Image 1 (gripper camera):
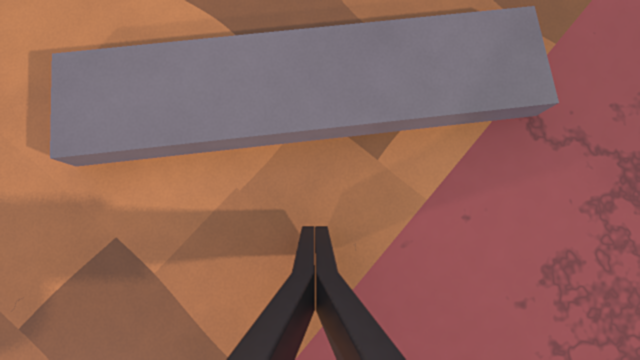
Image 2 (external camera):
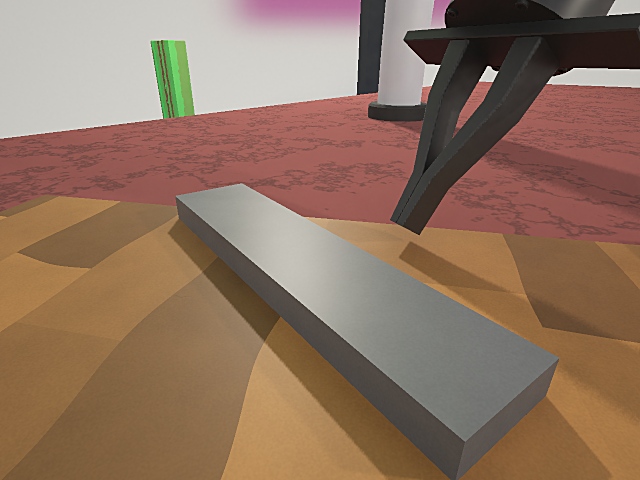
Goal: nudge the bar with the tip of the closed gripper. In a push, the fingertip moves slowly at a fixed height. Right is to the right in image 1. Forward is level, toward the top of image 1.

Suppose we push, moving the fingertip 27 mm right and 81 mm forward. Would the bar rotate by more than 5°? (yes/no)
yes
